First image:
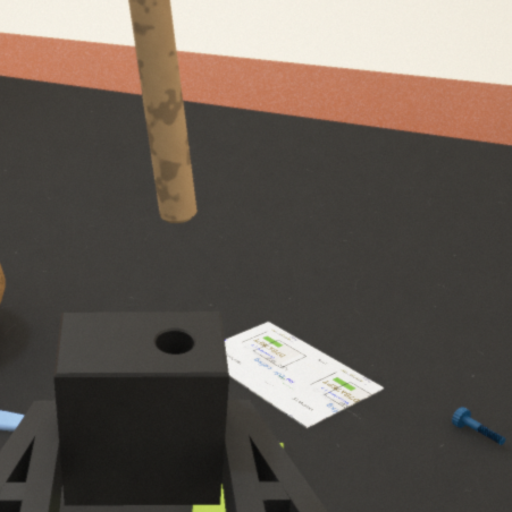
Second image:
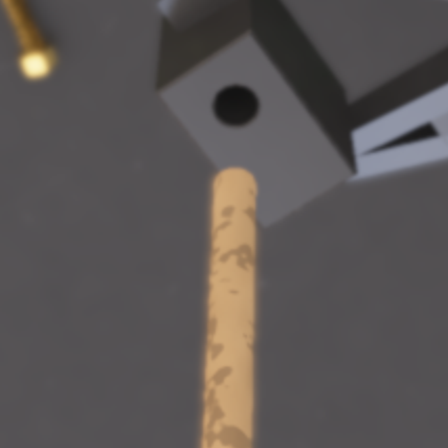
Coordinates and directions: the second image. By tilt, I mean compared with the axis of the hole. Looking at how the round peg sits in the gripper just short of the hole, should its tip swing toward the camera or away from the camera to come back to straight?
Its tip should swing 10.6° away from the camera.
